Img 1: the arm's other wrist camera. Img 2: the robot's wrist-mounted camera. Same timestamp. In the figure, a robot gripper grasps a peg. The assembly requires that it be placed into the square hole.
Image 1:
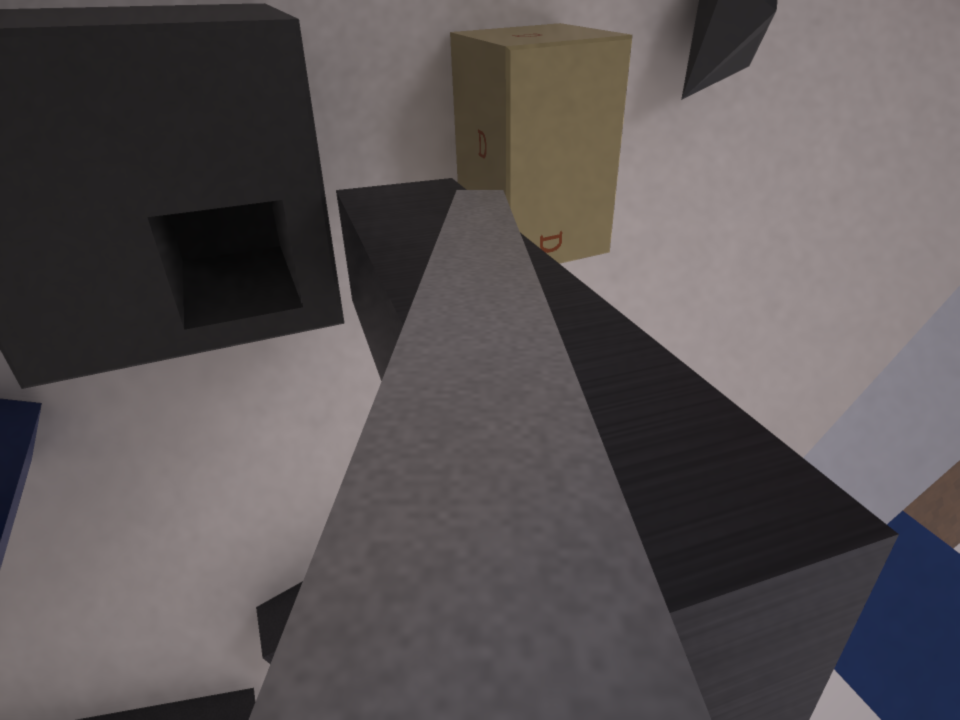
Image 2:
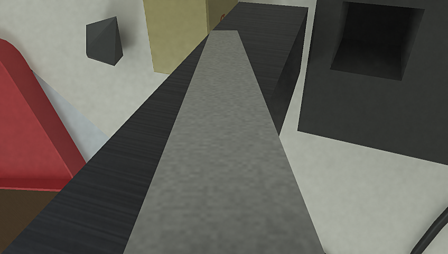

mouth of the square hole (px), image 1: x=232, y=266
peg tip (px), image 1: x=400, y=240
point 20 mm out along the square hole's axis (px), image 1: x=242, y=317
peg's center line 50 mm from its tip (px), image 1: x=489, y=371
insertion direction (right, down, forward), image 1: [-0.40, -0.52, 0.76]
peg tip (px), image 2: x=270, y=38
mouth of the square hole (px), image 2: x=372, y=42
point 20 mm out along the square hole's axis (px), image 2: x=368, y=67
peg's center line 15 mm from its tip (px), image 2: x=259, y=58
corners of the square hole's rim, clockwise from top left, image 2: x=342, y=1, x=425, y=9, x=401, y=81, x=329, y=69
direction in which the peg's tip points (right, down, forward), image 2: [0.32, -0.58, 0.75]
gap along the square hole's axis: 0.004 m
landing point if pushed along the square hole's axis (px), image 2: x=274, y=34
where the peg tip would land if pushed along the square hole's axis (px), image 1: x=394, y=232
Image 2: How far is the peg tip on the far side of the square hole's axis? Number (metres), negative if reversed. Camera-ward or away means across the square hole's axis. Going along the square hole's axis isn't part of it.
0.011
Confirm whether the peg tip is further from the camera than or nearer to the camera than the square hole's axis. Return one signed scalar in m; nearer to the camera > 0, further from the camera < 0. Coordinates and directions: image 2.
-0.011
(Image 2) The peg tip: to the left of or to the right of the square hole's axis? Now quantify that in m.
left, 0.028 m
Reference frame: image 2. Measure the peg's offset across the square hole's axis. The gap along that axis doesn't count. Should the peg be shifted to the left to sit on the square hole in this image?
No
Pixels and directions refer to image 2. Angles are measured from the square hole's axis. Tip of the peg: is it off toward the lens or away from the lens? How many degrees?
Toward the lens, 2°
